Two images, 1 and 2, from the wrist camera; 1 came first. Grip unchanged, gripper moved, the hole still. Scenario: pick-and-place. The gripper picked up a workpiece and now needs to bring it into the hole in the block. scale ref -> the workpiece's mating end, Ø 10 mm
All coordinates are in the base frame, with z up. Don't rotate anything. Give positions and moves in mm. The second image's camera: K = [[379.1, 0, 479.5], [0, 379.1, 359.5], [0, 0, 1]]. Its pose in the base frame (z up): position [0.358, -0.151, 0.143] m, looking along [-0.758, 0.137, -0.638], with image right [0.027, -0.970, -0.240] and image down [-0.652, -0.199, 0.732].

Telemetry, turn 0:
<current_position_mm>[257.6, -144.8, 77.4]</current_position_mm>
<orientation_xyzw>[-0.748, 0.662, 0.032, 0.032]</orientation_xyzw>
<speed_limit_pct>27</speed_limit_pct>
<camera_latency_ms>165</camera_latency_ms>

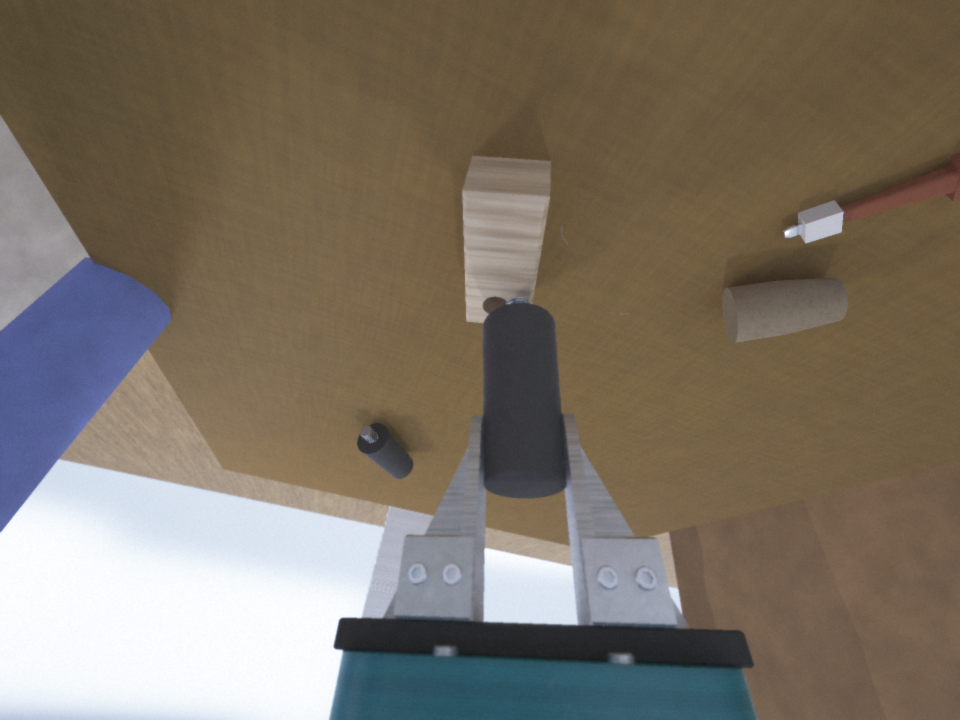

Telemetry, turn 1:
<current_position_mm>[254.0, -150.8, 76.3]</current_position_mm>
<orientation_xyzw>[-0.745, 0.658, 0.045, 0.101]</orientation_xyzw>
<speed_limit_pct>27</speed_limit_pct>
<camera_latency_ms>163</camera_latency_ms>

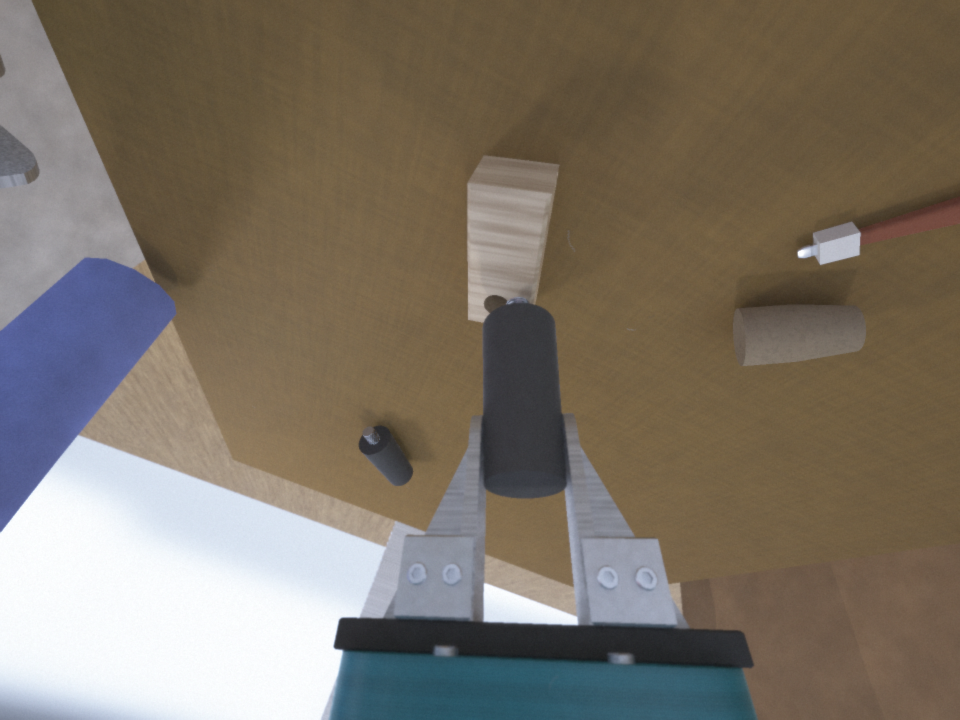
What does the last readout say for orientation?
[-0.745, 0.658, 0.045, 0.101]
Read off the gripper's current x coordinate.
254.0
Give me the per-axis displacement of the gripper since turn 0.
[-3.6, -6.0, -1.1]
